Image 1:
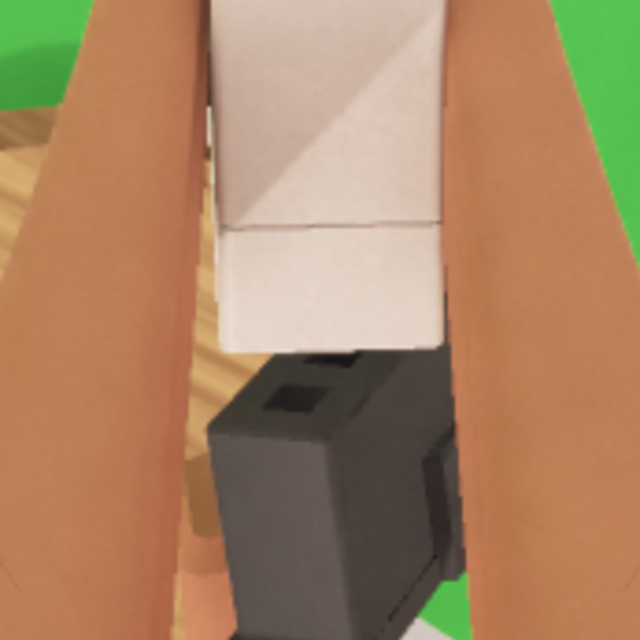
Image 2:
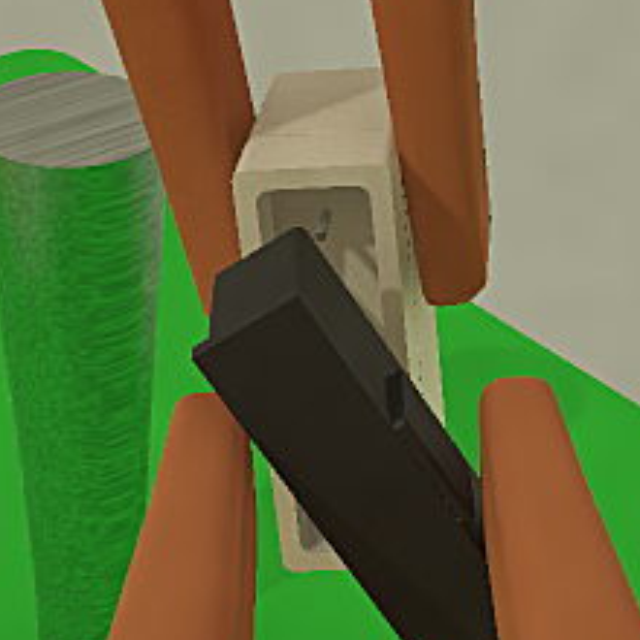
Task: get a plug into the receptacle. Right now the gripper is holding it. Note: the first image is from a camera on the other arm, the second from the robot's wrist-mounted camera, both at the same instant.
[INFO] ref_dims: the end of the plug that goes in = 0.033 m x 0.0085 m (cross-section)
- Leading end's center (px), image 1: (374, 311)
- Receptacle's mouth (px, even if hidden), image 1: (315, 218)
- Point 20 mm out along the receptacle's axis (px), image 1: (317, 501)
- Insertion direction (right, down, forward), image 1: [-0.01, -0.93, -0.36]
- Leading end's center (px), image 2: (370, 410)
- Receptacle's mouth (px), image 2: (333, 377)
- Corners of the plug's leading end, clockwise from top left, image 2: (209, 277), (301, 221), (520, 535), (433, 584)
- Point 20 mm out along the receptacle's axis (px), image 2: (304, 497)
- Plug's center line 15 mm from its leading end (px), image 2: (374, 499)
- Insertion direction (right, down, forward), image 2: [0.08, -0.47, 0.88]
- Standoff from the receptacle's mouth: 6.4 mm
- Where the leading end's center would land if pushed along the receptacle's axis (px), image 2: (377, 374)
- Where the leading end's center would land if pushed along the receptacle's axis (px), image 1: (374, 217)
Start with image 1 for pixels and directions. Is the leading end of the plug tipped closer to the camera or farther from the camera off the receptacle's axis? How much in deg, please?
Farther, 0.7°
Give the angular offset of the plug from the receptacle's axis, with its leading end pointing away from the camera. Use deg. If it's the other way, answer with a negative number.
+0.7
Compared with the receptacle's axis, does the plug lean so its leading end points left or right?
Left
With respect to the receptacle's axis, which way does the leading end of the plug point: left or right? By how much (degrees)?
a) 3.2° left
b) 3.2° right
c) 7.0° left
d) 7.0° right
c
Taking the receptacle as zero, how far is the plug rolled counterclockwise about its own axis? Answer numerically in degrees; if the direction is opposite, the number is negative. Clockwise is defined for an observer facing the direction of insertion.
+27.0
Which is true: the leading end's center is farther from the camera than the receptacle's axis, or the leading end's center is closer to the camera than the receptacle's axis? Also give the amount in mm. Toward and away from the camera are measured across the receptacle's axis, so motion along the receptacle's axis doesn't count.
Farther, 0.1 mm
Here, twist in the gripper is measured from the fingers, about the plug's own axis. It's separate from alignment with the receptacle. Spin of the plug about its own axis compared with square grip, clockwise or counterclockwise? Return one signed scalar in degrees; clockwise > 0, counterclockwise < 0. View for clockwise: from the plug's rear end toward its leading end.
-30.0
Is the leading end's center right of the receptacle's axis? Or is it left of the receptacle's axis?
Right
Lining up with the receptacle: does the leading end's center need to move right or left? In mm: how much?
Left, 3.7 mm
